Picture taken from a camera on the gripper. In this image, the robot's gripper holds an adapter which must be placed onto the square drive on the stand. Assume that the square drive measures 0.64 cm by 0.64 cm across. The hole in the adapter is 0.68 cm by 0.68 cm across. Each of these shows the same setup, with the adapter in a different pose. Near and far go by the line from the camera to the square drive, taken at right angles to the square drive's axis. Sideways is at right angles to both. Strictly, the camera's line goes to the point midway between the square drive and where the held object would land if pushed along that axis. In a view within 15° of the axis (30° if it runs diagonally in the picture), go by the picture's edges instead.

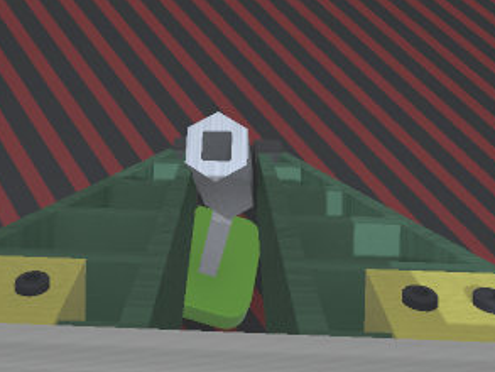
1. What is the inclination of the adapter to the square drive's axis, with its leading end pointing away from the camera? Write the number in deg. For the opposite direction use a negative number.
19
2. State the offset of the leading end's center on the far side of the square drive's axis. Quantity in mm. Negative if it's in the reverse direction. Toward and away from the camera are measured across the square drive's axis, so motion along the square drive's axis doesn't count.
-1.7
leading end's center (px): (229, 191)
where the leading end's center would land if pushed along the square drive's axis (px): (222, 215)
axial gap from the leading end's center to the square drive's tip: 14.8 mm

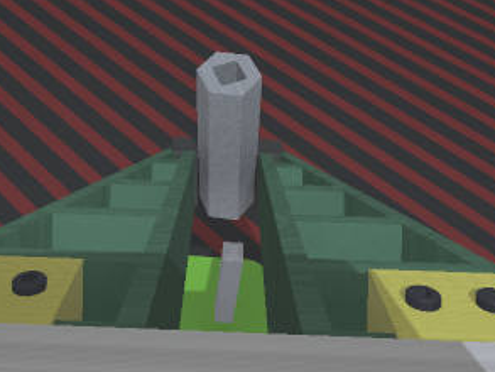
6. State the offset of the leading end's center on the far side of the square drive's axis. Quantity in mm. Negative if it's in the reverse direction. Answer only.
-2.5
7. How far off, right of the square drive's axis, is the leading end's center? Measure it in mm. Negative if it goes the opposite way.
-4.3
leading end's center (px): (226, 197)
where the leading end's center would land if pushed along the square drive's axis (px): (218, 253)
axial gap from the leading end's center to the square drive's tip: 29.1 mm

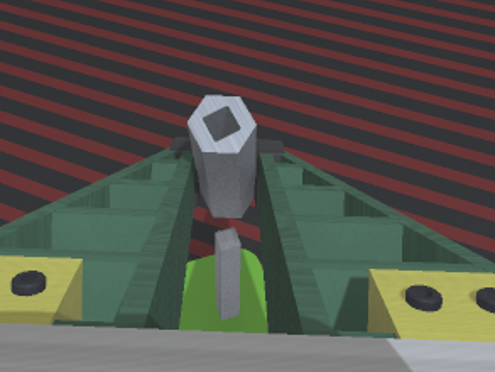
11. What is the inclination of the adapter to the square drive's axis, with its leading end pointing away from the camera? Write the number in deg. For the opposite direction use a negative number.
20
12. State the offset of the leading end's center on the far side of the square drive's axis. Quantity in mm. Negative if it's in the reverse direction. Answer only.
1.9
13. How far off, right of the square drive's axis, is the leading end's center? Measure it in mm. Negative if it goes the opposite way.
0.1
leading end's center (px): (228, 193)
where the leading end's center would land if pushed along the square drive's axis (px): (228, 230)
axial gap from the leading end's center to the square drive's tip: 17.3 mm

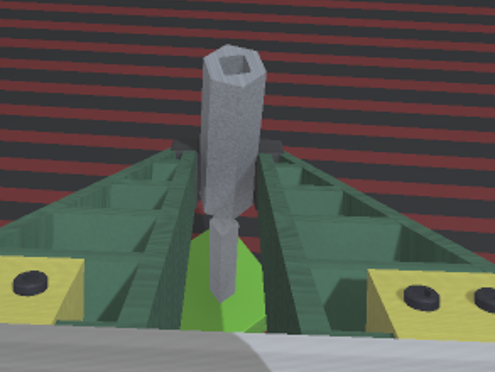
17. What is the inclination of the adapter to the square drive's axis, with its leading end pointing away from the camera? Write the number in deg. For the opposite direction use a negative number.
-4
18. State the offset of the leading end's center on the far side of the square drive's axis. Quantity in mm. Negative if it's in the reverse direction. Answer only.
0.0
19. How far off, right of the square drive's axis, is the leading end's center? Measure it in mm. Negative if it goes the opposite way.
0.0
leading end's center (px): (225, 198)
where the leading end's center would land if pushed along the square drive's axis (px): (224, 219)
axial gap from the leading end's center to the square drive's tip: 10.7 mm

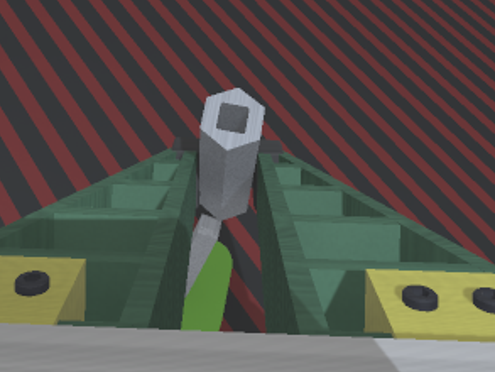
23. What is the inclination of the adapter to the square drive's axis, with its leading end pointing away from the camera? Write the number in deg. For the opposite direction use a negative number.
18
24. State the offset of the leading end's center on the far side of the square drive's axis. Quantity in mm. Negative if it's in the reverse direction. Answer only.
2.0
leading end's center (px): (224, 194)
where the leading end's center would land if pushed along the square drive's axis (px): (212, 218)
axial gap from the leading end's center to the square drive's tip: 13.3 mm

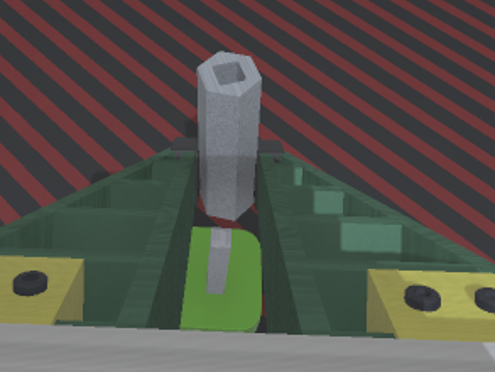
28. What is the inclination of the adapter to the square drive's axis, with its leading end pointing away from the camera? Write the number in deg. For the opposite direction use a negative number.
-8
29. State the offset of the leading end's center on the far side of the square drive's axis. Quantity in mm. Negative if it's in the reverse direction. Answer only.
-1.4
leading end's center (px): (226, 197)
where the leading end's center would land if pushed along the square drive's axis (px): (221, 239)
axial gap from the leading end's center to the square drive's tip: 28.0 mm

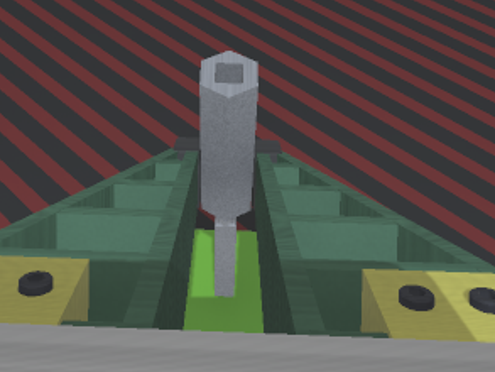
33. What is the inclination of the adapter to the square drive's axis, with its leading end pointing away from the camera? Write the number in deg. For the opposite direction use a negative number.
0
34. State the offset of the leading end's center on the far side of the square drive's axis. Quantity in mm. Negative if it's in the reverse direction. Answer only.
0.0
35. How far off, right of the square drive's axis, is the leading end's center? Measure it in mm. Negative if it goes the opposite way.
0.0
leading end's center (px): (226, 197)
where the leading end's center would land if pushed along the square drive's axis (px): (226, 214)
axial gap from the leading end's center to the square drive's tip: 7.9 mm
